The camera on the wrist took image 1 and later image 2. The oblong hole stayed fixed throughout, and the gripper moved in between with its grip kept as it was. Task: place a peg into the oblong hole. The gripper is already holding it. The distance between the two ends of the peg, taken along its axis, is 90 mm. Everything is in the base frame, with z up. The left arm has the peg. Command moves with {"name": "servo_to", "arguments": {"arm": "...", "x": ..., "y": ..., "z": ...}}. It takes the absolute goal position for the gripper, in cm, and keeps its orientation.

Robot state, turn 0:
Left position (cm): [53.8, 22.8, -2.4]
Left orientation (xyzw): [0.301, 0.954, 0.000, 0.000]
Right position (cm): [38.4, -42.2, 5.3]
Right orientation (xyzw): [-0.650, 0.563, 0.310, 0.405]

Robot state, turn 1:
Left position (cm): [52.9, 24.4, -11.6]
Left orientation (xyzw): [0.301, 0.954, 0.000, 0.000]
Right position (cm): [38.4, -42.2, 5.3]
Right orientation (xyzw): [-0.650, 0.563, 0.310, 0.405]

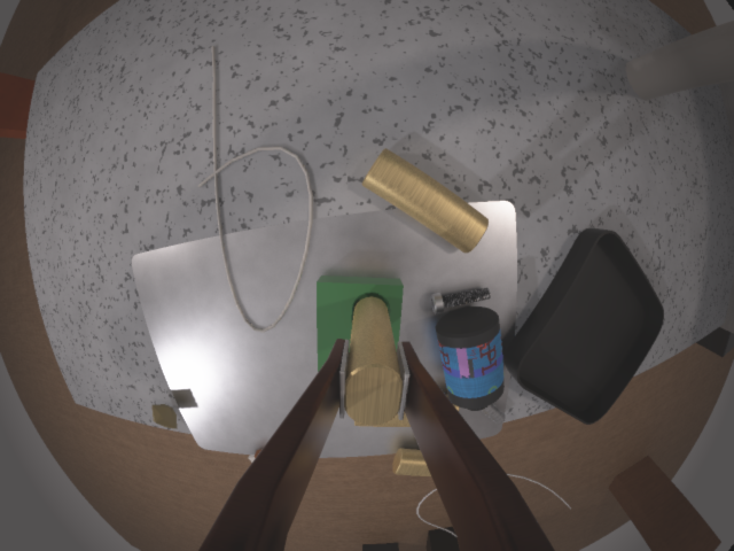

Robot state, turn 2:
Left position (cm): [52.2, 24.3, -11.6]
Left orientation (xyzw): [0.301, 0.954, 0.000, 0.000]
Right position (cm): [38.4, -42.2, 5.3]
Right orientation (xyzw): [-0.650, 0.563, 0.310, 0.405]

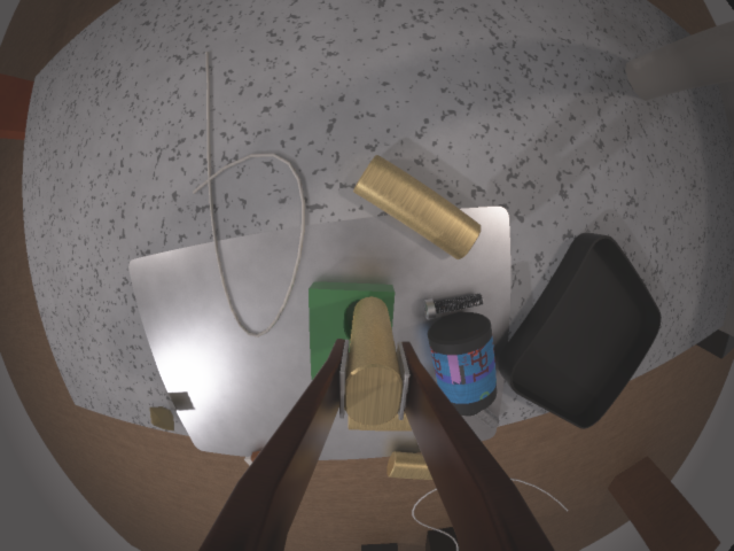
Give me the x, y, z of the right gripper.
[38.4, -42.2, 5.3]
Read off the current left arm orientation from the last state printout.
[0.301, 0.954, 0.000, 0.000]
